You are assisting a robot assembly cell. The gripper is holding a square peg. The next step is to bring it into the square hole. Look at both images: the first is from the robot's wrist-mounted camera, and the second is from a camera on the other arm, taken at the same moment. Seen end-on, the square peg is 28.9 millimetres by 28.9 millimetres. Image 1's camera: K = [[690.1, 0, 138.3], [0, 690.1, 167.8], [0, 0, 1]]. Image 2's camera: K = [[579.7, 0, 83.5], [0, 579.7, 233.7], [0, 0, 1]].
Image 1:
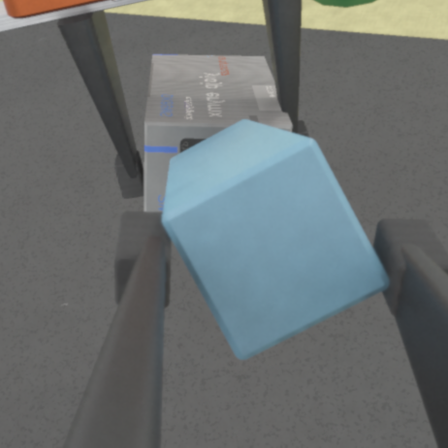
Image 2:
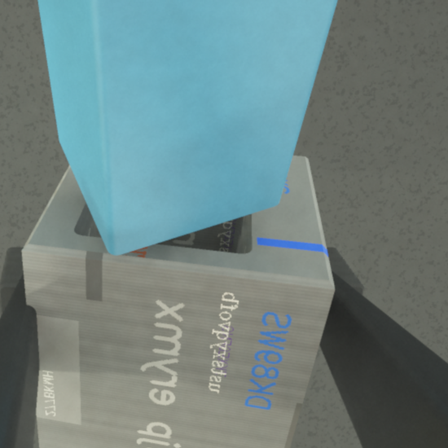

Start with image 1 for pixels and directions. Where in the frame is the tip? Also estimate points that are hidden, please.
x=227, y=176

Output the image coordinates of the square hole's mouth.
x=222, y=179

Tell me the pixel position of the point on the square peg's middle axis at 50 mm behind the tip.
x=241, y=198

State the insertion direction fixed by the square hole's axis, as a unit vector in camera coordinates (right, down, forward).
[0.05, -0.42, 0.90]

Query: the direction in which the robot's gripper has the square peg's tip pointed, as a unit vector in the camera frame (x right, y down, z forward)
[0.06, -0.10, 0.99]

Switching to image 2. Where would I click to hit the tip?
x=162, y=172

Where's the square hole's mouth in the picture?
x=168, y=200

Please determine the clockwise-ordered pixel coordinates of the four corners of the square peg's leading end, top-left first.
x=65, y=143, x=200, y=105, x=271, y=205, x=115, y=254

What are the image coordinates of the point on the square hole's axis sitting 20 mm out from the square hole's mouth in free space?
x=176, y=95

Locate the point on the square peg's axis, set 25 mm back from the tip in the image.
x=167, y=45

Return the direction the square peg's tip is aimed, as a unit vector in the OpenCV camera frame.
[0.08, 0.61, 0.79]

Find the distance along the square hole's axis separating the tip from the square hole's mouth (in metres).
0.0080 m

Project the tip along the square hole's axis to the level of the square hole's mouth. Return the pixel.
x=159, y=212

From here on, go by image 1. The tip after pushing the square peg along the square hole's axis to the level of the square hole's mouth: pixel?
x=226, y=166

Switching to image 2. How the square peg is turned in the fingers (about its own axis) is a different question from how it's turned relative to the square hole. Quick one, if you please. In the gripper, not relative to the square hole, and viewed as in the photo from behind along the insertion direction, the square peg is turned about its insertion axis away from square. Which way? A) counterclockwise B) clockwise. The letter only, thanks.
A

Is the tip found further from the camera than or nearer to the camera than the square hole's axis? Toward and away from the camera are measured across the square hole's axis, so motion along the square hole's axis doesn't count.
nearer

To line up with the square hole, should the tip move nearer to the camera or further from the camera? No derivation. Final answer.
further

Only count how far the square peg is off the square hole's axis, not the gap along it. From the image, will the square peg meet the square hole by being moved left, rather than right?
No

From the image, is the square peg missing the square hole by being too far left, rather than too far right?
Yes

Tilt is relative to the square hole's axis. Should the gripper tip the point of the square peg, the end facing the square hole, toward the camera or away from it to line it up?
Toward the camera

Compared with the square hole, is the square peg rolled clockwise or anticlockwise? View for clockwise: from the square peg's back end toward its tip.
anticlockwise

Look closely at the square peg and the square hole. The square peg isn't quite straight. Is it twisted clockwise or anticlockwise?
anticlockwise

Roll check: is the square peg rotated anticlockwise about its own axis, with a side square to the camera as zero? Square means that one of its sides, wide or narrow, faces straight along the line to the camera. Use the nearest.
yes

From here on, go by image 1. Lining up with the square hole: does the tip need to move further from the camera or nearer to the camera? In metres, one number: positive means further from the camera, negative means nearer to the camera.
0.0044

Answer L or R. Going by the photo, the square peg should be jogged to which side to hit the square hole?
L

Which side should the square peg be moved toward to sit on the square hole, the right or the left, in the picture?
left
